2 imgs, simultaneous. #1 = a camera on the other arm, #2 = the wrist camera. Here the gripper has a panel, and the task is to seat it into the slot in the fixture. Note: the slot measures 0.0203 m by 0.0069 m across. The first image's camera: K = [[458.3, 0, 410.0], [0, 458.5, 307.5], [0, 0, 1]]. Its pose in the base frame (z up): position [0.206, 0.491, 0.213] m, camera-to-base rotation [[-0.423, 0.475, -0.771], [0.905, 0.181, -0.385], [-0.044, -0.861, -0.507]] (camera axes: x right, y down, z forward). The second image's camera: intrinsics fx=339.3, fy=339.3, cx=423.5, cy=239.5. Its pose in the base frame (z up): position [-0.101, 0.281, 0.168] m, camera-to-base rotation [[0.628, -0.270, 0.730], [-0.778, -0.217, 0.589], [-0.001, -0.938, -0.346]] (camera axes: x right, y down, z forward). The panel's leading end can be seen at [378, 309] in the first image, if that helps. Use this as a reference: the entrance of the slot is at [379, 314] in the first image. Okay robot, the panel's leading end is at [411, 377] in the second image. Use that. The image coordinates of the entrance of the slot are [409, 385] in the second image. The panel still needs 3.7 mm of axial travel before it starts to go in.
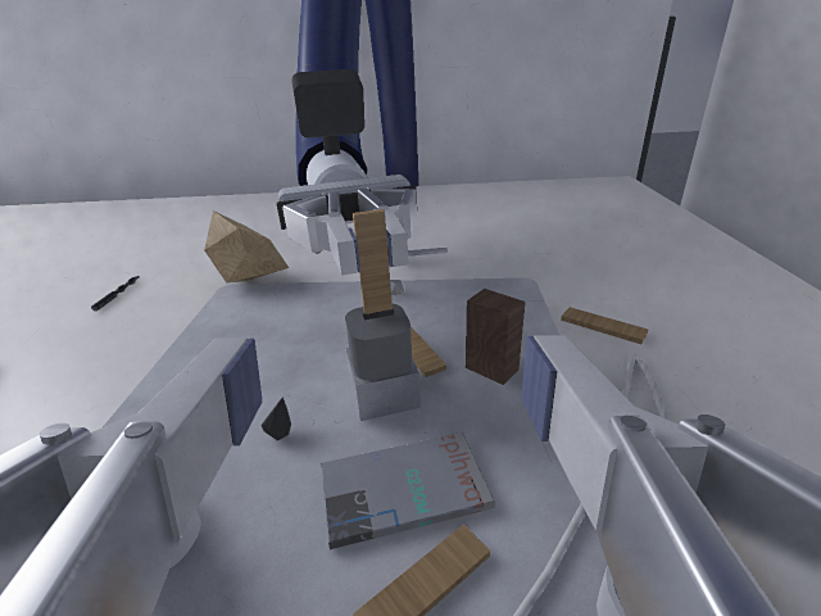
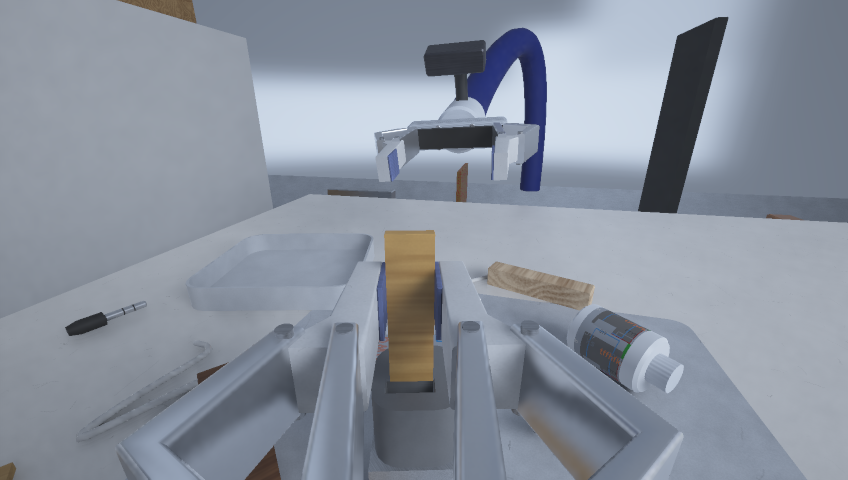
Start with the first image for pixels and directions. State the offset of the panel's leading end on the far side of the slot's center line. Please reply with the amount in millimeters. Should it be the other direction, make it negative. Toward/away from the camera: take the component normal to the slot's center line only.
-0.8
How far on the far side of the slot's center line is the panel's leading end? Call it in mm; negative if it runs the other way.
-0.8
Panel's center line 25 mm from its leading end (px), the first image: [374, 275]
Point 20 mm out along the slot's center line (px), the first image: [377, 287]
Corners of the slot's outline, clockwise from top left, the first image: [363, 314], [393, 308], [395, 314], [365, 319]
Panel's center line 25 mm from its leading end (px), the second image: [411, 328]
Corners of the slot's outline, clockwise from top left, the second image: [386, 380], [433, 379], [434, 391], [385, 392]
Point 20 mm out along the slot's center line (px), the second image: [409, 347]
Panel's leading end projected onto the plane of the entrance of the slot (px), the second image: [411, 384]
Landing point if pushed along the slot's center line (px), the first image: [378, 314]
